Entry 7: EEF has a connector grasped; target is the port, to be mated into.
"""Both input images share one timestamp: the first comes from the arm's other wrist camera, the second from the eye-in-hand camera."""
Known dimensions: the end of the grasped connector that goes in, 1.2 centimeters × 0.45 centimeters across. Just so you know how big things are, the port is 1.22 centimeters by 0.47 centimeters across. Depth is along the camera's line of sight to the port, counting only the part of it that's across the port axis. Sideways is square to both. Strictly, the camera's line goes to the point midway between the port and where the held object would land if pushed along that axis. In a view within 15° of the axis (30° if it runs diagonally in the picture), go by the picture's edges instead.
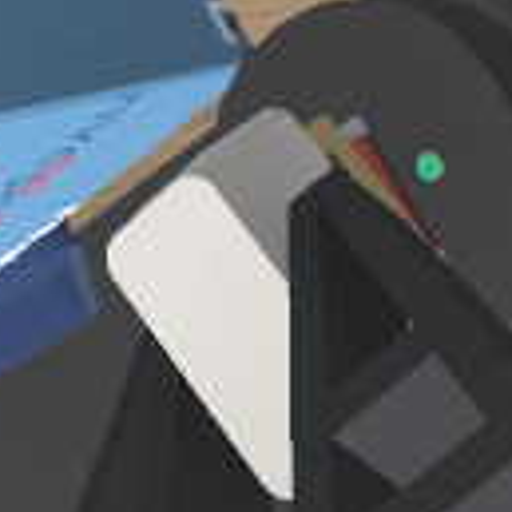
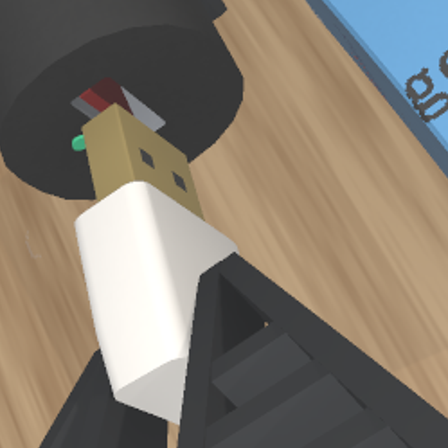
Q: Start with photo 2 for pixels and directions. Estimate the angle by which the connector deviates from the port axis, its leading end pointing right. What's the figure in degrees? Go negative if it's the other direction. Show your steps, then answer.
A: Leading end at (135, 140)
20 mm back along its center line: (176, 301)
If it were straight, that would be at (209, 304)
The difference has a component of 28.7 px left
At about 11.01 px/mm, that's 28.7 / 11.01 = 2.6 mm
Its rear end leans asin(2.6 / 20) = 7° that way, so its leading end points right
So: 7
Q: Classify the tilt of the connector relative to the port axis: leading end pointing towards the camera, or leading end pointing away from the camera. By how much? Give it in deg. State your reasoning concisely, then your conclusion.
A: If it were straight, the connector would be seen about 56° from end-on
It's seen about 48° from end-on
Its rear end leans 56 - 48 = 8° towards the camera, so its leading end points away from the camera
So: 8 deg away
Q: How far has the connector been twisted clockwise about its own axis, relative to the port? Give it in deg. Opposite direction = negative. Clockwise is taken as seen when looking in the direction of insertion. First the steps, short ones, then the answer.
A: Across its leading end, its midline runs from (118, 152) to (152, 128)
Matched to the port, that would run from (116, 151) to (153, 129)
So it's rolled about 5° counterclockwise
So: -5
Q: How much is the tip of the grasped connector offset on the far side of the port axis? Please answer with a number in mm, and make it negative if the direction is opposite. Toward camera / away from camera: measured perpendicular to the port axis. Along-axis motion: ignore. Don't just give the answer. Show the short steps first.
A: Photo 2: leading end at (135, 140), port at (120, 113)
Photo 1: leading end at (355, 196), port at (377, 202)
Let g be the gap along the axis, d the offset away from photo 2's camera, and s the offset to the right in photo 2
s ≈ 0.2 mm
In photo 2 it looks 3.2 mm out along the axis: 0.81 g + 0.59 d = 3.2
In photo 1 it looks -1.0 mm across the axis (down is positive): -0.99 d - 0.1 s = -1.0
Solving: g = 3.2 mm, d = 1.0 mm
So: 1.0
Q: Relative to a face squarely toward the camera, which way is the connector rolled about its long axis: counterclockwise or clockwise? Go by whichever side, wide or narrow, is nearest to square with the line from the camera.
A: Counterclockwise
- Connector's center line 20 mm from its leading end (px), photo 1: (287, 277)
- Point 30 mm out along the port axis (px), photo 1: (190, 276)
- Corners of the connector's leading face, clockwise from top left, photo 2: (79, 125), (114, 100), (186, 154), (153, 176)
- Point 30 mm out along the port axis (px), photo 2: (234, 365)
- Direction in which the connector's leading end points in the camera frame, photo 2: [-0.24, -0.86, 0.45]
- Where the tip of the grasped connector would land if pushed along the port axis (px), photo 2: (124, 117)
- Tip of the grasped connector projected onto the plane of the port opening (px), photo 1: (371, 190)
